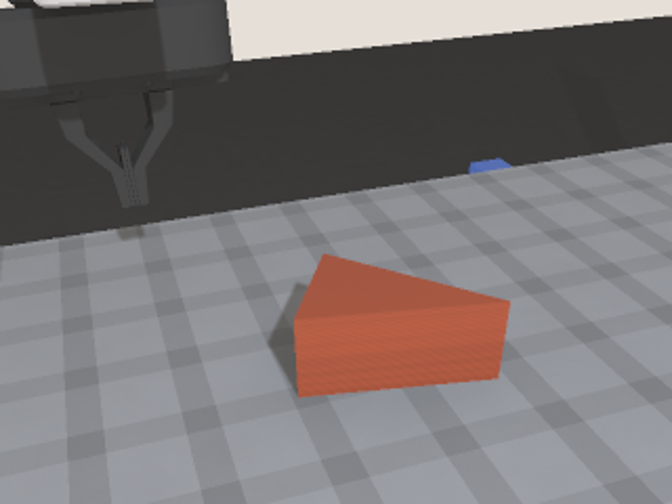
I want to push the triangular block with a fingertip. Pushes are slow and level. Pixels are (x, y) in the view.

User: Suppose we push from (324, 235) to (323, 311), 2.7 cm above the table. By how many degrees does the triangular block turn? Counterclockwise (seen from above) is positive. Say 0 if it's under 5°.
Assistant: 30
